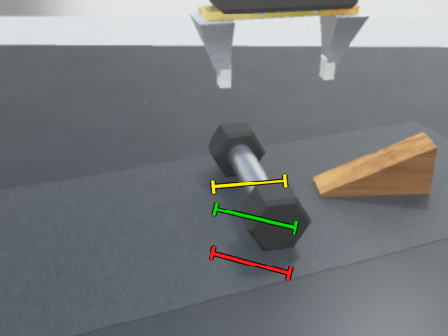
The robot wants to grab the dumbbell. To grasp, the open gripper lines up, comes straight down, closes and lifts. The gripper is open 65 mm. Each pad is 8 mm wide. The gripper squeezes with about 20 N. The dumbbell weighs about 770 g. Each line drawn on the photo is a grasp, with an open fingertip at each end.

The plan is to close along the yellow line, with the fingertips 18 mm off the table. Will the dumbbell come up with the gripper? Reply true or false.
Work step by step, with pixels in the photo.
Open fingertips: (213, 186) and (285, 180)
Way in: clear.
The fingers overlap it by 17 mm from their tips.
Width at the pads: 23 mm
Once gripped, the pads press on it head-on.
Weight: about 770 g
Center of mass: (253, 179), 1 mm horizontally from the middle of where it's gripped
The pads can hold that.
Answer: true
